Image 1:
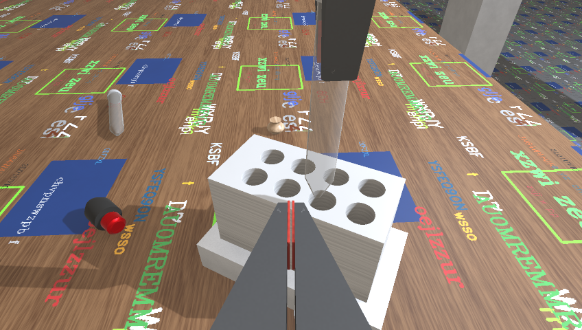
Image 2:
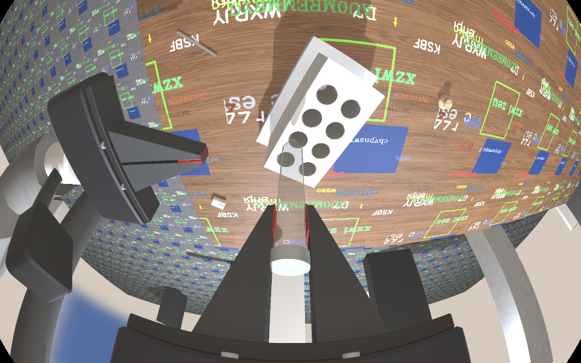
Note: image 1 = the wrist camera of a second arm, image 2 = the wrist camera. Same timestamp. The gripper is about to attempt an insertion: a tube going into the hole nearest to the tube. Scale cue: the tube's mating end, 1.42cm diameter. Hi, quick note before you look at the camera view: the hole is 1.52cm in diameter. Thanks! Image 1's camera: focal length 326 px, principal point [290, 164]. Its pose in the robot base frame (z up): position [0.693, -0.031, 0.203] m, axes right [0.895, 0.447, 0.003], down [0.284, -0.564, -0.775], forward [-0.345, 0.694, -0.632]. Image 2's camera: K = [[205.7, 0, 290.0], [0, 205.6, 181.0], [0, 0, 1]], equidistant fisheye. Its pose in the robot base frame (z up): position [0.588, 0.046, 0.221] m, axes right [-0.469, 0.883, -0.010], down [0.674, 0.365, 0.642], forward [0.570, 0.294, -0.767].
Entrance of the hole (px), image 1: [322, 200]
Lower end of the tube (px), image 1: [317, 195]
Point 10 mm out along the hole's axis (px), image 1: [323, 186]
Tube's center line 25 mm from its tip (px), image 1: [321, 156]
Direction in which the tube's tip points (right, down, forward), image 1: [-0.03, 0.77, 0.64]
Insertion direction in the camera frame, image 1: [0.00, 0.78, 0.63]
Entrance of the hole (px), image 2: [298, 140]
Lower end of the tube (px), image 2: [292, 140]
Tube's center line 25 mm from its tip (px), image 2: [292, 160]
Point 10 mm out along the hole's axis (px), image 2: [298, 146]
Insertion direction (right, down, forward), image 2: [0.01, -0.64, 0.77]
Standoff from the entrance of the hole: 7.6 mm
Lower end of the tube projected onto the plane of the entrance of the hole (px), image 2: [292, 136]
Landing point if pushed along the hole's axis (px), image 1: [316, 206]

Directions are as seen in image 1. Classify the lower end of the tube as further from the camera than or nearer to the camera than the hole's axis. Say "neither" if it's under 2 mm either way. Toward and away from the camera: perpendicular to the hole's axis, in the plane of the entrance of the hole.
Nearer

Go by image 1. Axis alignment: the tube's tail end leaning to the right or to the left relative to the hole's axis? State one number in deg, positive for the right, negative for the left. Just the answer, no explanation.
2

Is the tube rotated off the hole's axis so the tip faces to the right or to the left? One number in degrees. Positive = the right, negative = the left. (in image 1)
-2

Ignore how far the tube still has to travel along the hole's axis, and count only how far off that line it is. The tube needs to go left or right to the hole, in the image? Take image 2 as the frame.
Right

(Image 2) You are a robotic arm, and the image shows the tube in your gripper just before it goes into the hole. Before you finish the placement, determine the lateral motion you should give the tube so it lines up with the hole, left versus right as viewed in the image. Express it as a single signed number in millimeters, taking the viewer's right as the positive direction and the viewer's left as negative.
+4.2 mm
